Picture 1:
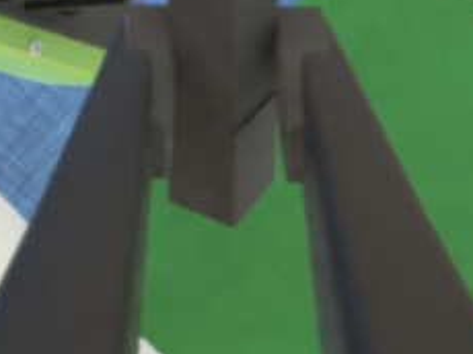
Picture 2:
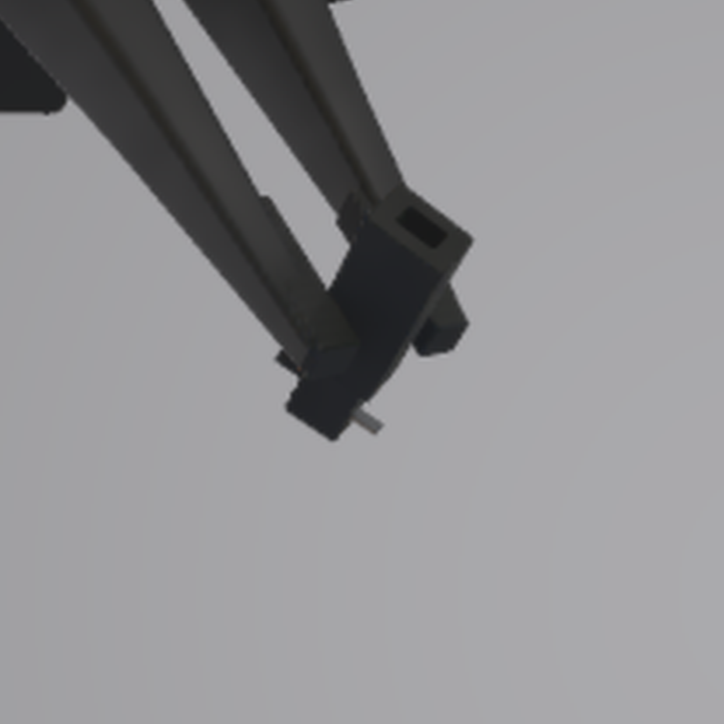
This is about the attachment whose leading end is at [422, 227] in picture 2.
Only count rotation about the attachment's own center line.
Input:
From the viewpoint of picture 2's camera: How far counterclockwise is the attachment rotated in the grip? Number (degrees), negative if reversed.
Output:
30
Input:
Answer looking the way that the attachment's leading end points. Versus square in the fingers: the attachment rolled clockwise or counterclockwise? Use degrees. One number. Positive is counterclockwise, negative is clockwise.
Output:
-30
